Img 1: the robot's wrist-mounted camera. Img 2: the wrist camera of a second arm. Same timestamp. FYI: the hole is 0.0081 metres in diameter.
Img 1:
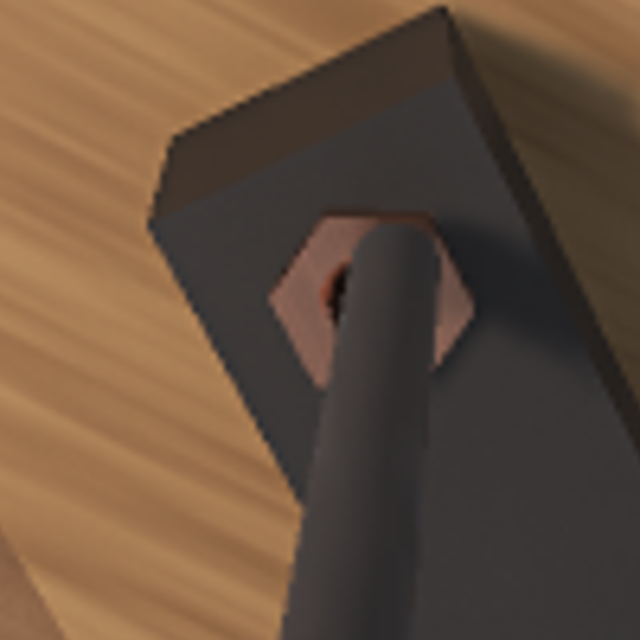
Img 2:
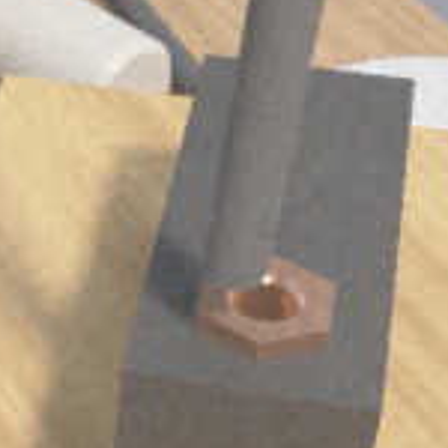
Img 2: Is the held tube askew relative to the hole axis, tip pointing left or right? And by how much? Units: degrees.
2 degrees left
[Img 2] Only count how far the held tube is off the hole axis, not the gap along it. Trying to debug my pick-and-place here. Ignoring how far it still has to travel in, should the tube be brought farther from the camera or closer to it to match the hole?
Farther
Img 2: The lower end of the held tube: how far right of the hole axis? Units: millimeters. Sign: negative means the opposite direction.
-4.4
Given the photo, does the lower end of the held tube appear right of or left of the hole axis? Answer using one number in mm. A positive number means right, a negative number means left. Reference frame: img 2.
-4.4
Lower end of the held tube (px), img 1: (395, 266)
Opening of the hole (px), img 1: (372, 305)
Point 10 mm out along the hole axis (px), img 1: (372, 343)
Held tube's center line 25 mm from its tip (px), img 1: (382, 365)
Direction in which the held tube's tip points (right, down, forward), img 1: [0.07, -0.40, 0.92]
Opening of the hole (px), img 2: (266, 297)
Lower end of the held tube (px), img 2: (232, 270)
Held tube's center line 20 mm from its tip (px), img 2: (260, 131)
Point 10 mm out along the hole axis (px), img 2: (276, 230)
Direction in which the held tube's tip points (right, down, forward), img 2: [-0.01, 0.73, 0.69]
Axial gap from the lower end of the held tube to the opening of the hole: 6.3 mm
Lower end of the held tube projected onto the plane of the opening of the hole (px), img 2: (226, 312)
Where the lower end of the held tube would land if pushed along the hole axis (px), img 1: (395, 243)
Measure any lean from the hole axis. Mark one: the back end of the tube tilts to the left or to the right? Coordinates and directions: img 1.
left
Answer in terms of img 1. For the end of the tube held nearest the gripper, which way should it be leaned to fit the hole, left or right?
right
